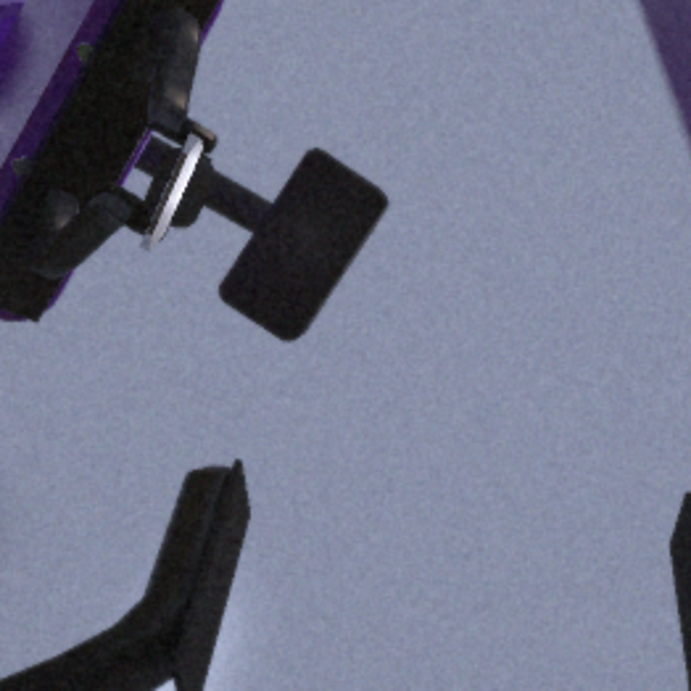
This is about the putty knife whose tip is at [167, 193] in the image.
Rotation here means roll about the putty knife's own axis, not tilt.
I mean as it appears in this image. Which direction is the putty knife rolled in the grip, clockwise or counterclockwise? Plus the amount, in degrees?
5° counterclockwise

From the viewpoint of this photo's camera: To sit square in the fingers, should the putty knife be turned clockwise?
yes

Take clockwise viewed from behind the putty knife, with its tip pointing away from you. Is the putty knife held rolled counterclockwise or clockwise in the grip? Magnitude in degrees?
5° clockwise
